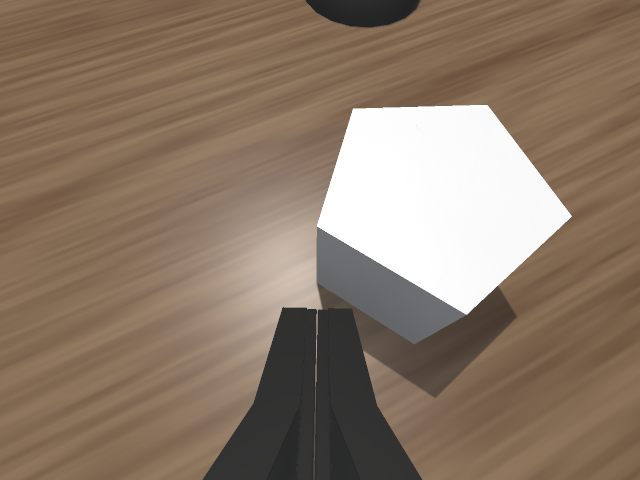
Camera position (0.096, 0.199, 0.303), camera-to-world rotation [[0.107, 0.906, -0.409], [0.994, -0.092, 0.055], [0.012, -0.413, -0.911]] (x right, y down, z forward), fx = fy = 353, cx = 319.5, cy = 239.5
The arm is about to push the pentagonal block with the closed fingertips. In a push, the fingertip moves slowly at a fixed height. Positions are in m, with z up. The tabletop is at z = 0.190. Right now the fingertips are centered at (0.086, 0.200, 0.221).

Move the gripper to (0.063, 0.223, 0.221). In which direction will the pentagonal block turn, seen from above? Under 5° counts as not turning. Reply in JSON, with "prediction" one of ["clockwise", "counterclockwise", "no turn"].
{"prediction": "no turn"}
